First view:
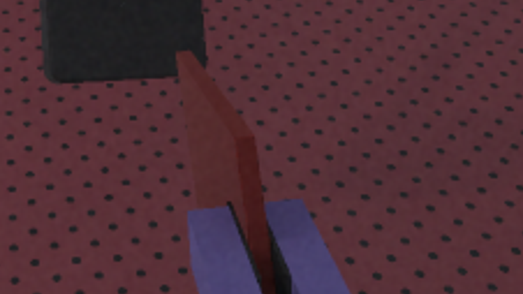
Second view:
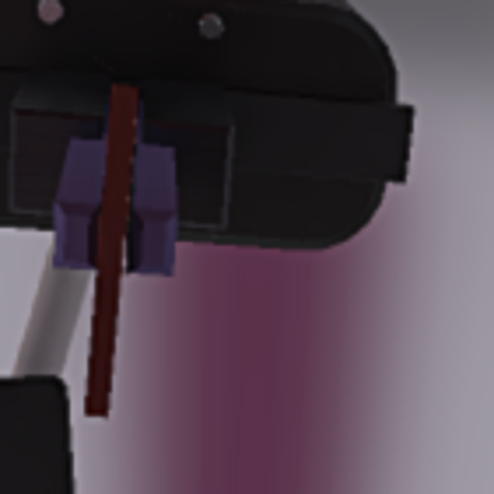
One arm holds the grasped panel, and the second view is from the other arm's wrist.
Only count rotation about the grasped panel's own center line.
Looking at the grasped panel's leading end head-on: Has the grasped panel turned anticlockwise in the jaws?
No
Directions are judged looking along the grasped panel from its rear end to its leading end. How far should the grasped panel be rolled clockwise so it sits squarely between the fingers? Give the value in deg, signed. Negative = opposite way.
2
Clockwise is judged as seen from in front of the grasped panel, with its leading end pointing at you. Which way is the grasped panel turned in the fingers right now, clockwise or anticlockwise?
Clockwise
